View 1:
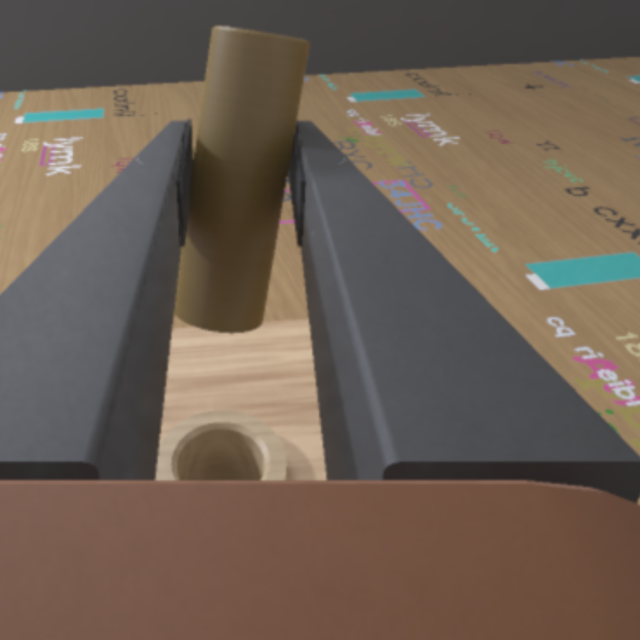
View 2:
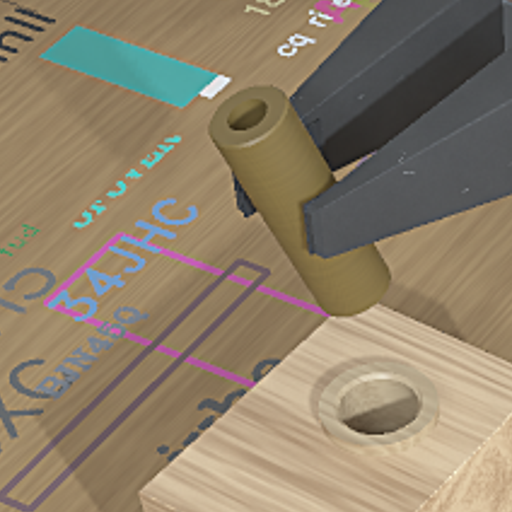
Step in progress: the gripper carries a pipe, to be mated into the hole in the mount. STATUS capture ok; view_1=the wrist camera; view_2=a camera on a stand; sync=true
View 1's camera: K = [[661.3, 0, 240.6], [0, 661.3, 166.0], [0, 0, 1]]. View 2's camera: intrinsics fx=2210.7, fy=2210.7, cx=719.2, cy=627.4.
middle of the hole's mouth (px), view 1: [220, 460]
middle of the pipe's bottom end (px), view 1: [218, 313]
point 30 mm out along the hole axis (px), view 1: [219, 372]
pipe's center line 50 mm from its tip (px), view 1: [250, 106]
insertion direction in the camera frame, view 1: [0.00, 0.91, 0.42]
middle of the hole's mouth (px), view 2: [378, 403]
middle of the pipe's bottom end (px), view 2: [354, 286]
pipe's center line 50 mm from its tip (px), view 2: [275, 160]
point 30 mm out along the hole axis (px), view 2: [366, 327]
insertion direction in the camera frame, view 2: [0.00, 0.64, 0.77]
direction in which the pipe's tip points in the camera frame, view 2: [0.27, 0.53, 0.80]
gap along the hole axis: 46 mm
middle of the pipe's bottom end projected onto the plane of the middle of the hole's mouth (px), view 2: [373, 407]
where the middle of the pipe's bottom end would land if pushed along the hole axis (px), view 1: [220, 453]
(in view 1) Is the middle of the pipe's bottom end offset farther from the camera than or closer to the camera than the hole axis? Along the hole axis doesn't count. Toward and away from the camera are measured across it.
farther
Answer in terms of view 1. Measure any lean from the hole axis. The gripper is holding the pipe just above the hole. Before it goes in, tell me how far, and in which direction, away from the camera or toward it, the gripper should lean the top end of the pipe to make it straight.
15 degrees, toward the camera
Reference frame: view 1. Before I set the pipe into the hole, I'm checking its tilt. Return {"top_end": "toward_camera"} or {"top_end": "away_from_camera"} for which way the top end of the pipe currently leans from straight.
{"top_end": "away_from_camera"}
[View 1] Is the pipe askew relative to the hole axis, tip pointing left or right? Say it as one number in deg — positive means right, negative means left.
-9
